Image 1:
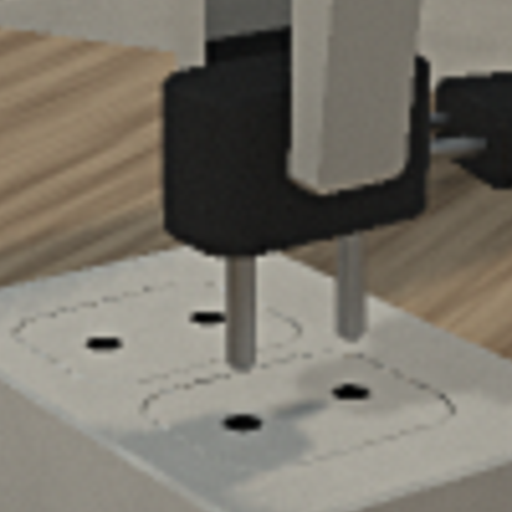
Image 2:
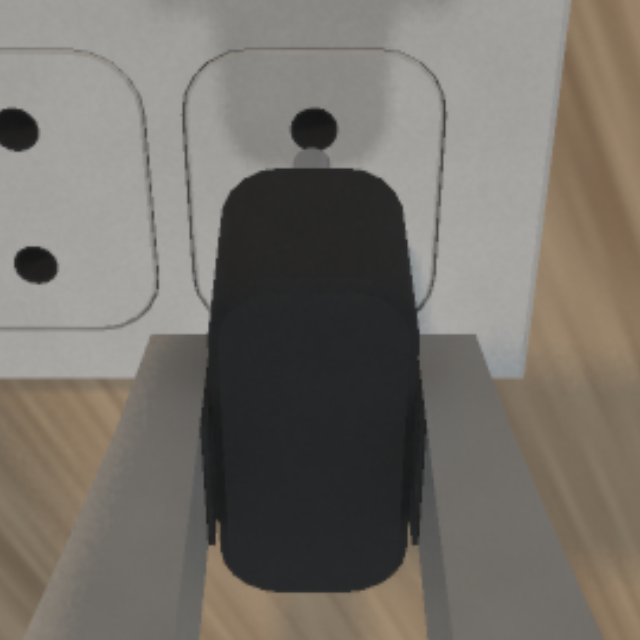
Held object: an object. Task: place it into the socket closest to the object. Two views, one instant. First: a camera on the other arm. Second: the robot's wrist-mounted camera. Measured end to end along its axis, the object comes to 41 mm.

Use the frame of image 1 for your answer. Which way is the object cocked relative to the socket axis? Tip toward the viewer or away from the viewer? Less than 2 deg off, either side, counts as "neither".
neither

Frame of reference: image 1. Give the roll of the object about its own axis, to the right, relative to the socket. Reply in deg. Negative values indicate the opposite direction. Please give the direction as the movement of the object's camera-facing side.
0

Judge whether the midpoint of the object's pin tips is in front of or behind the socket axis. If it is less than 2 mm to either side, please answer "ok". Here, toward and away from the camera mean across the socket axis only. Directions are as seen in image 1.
ok
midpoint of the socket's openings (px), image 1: (297, 407)
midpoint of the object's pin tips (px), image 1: (295, 349)
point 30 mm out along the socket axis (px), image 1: (298, 204)
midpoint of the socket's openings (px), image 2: (314, 200)
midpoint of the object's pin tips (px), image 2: (311, 235)
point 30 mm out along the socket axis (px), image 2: (314, 335)
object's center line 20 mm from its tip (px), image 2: (312, 329)
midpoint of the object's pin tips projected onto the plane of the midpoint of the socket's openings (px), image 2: (311, 201)
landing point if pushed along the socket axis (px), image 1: (295, 407)
